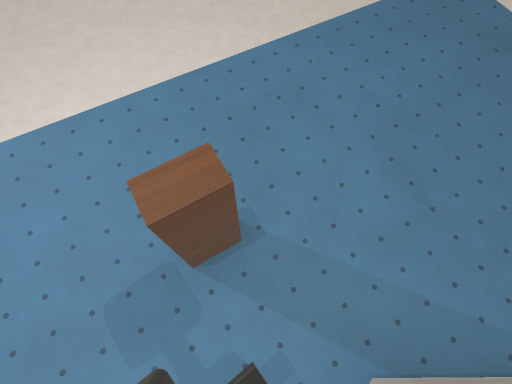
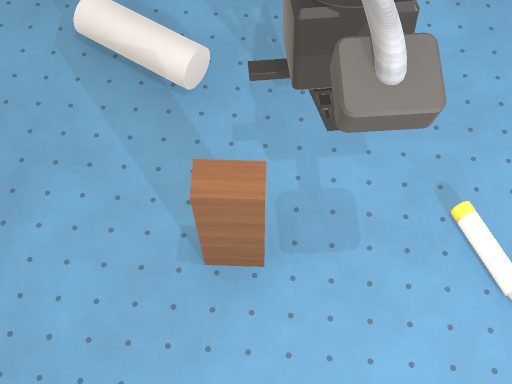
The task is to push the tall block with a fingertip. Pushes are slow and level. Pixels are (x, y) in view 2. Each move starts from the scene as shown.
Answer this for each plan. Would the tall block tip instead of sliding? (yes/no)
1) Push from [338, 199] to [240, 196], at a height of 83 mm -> yes
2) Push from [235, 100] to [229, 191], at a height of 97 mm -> yes
